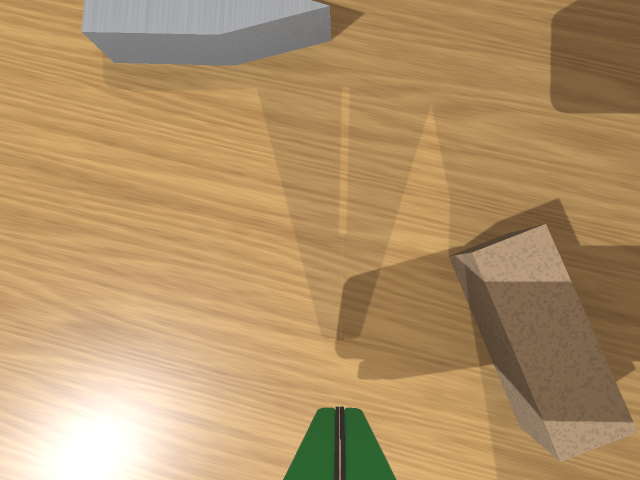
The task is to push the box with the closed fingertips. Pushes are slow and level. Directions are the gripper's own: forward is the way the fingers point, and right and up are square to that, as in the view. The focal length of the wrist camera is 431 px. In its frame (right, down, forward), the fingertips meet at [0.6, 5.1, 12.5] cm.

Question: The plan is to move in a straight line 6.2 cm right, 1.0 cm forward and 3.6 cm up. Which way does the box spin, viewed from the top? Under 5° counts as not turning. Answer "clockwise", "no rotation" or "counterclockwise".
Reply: clockwise

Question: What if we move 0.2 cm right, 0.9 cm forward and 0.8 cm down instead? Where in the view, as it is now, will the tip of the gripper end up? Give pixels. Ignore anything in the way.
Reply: [347, 421]

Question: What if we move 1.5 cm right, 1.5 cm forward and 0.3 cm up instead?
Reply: [385, 378]
